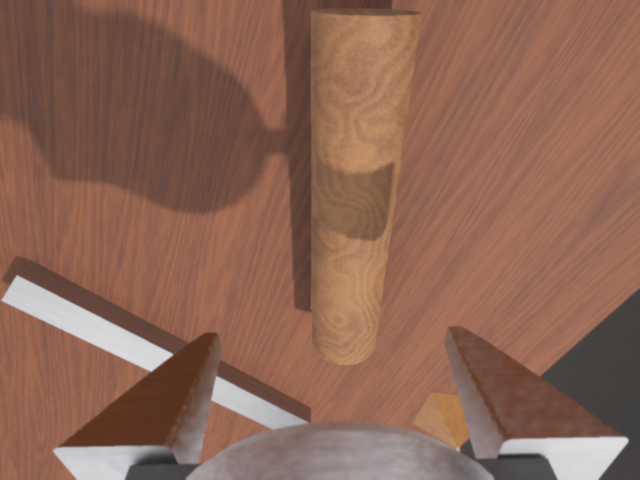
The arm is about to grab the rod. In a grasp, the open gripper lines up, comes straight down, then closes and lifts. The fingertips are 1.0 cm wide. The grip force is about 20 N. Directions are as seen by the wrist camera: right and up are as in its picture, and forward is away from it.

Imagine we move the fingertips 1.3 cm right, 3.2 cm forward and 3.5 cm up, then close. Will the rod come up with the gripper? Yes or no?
No

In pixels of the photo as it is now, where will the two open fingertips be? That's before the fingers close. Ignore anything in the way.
[269, 243] and [451, 237]

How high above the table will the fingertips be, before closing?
3.6 cm

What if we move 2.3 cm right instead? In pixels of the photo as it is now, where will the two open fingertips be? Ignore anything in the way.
[283, 340] and [510, 334]

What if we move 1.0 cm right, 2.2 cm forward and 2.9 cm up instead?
[259, 256] and [453, 250]
